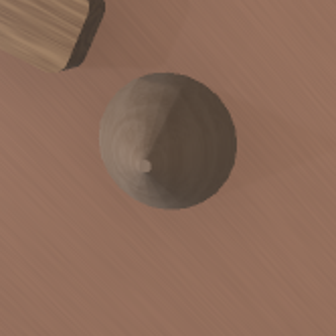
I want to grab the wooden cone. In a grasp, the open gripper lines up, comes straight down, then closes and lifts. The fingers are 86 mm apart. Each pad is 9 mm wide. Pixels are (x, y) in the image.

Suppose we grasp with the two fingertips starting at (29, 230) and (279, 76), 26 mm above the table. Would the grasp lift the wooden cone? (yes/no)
yes
